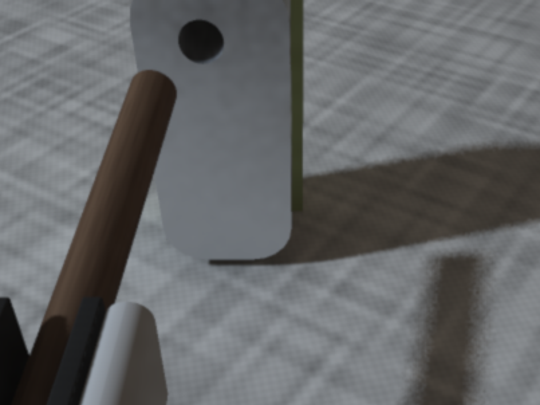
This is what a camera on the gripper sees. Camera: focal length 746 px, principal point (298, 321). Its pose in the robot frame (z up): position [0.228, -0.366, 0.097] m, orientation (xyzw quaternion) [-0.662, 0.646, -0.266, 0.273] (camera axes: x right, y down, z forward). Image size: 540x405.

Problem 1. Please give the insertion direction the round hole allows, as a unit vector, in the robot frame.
[1.00, 0.02, 0.00]
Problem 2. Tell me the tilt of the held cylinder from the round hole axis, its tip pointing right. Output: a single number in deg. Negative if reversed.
2.2
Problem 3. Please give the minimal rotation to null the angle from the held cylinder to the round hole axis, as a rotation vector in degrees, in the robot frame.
[0, 7, 5]
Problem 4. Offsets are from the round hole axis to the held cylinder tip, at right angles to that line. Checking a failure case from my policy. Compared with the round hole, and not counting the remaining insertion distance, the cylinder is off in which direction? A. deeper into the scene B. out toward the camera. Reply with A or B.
A
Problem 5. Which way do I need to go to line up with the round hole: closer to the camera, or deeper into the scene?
Closer to the camera.
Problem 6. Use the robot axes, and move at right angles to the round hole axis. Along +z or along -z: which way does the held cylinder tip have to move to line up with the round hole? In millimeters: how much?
3 mm +z
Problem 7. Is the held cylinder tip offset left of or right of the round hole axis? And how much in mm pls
6 mm left
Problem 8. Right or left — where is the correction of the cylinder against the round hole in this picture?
Right
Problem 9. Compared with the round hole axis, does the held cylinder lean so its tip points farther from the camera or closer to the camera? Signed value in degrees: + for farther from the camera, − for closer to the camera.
-8.3
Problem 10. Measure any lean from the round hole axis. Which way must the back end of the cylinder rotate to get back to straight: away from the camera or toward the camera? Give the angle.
Toward the camera, 8.3°
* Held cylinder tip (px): (153, 90)
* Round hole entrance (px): (201, 42)
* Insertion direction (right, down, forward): [0.00, -0.71, 0.70]
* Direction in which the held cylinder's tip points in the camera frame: [0.08, -0.79, 0.61]
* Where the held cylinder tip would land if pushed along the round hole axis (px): (163, 56)
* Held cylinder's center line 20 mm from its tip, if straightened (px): (134, 158)
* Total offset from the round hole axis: 7 mm
